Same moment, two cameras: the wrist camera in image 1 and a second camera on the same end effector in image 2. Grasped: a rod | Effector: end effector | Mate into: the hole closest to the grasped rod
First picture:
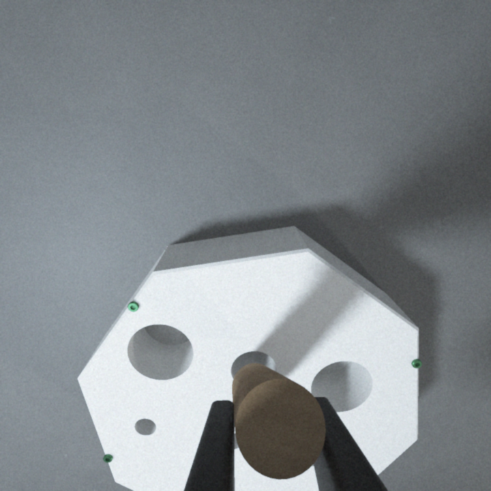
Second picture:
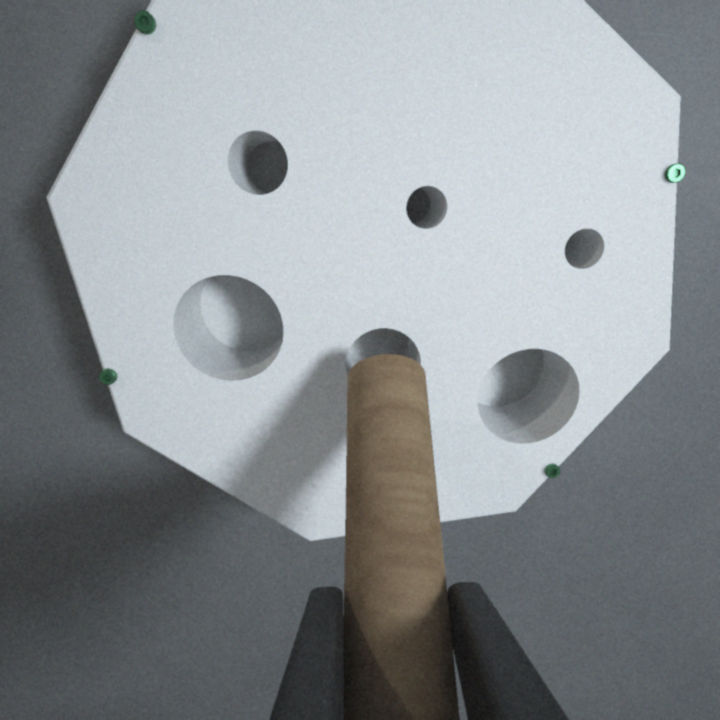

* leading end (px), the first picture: (255, 387)
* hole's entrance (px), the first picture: (253, 370)
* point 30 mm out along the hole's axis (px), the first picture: (257, 415)
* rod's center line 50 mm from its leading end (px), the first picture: (265, 404)
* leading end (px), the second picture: (386, 378)
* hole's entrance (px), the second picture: (383, 364)
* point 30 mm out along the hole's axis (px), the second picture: (391, 401)
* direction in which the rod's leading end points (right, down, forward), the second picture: [0.00, -0.79, 0.61]
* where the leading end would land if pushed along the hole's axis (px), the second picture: (383, 364)
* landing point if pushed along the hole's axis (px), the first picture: (253, 370)

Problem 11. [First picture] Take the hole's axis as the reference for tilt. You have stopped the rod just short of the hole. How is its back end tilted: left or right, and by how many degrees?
Right, 4°

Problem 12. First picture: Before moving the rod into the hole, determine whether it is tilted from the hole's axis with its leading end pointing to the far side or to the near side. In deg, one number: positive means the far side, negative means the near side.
34

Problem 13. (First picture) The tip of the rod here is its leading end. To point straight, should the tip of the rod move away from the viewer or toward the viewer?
toward

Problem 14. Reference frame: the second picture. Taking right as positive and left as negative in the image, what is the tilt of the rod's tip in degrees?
9°

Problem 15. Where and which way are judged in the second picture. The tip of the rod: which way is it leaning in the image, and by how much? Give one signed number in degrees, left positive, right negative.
-9°
